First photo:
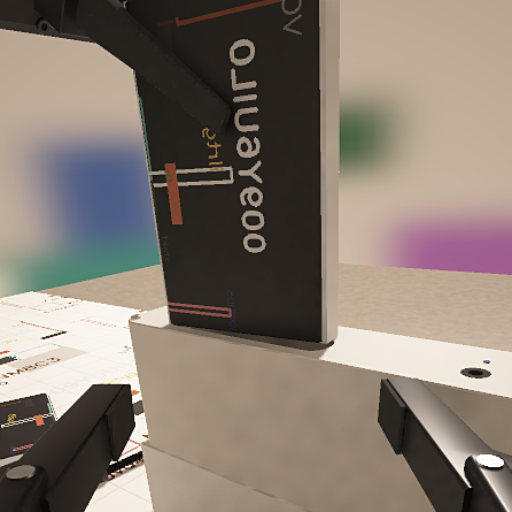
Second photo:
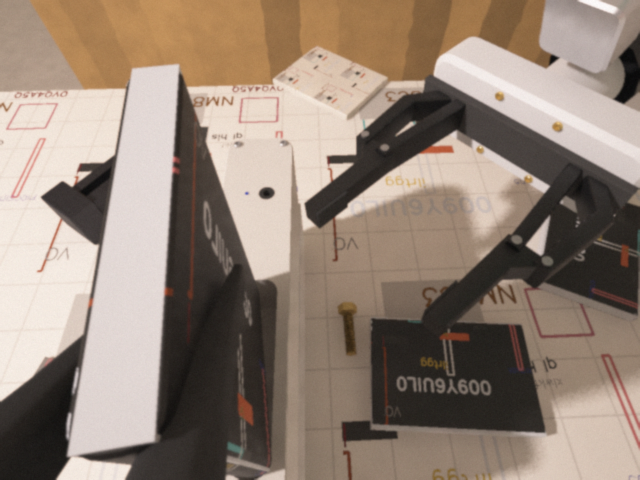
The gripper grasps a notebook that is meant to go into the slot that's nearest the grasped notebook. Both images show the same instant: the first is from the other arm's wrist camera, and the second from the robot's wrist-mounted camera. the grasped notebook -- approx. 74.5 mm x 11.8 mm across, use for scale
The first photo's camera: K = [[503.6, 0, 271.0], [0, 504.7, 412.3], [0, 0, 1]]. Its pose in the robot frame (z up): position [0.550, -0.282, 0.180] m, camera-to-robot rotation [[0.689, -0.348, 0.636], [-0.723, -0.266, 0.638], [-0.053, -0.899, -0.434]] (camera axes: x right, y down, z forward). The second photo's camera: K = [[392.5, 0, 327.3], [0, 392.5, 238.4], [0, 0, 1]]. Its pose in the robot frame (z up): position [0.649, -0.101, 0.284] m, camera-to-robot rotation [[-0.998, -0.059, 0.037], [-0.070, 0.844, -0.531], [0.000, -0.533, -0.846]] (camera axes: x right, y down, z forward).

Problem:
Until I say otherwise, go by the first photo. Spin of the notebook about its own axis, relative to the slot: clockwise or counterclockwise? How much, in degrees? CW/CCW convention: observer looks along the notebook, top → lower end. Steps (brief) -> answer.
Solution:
Across its lower end, its midline runs from [175, 320] to [331, 339]
Matched to the slot, that would run from [183, 318] to [325, 343]
So it's rolled about 7° counterclockwise
=> 7 degrees counterclockwise
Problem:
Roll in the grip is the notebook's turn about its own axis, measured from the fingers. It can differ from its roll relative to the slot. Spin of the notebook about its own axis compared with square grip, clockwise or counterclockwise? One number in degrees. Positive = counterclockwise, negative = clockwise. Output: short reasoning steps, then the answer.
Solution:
Across its lower end, its midline runs from [175, 320] to [331, 339]
Square in the fingers, that would run from [185, 317] to [323, 344]
So it's rolled about 9° counterclockwise
=> +9
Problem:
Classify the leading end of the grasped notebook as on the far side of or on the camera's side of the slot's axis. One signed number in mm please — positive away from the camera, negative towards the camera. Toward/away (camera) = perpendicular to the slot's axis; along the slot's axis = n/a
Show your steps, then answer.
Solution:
The first photo: lower end at [246, 329], slot at [245, 331]
The second photo: lower end at [250, 369], slot at [255, 366]
Let g be the gap along the axis, d the offset away from the first photo's camera, and s the offset to the right in the first photo
s ≈ 0.5 mm
In the first photo it looks 0.8 mm out along the axis: 0.96 g + 0.28 d = 0.8
In the second photo it looks -2.2 mm across the axis (right is positive): -0.99 d - 0.14 s = -2.2
Solving: g = 0.2 mm, d = 2.2 mm
=> +2.2
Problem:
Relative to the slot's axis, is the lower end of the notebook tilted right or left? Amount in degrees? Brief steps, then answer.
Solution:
Lower end at [246, 329]
50 mm back along its center line: [236, 192]
If it were straight, that would be at [236, 192]
The difference has a component of 0.0 px left
At about 2.81 px/mm, that's 0.0 / 2.81 = 0.0 mm
Its top leans asin(0.0 / 50) = 0° that way
=> 0 degrees
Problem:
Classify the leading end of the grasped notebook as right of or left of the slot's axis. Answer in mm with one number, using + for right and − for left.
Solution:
+0.5
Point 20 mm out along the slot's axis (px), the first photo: [241, 280]
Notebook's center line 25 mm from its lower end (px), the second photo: [238, 351]
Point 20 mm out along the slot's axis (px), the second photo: [246, 352]
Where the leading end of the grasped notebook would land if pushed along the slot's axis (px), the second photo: [250, 369]
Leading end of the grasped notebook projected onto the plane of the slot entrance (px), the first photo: [246, 329]
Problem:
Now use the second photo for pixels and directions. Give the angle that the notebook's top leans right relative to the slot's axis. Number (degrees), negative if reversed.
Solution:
0
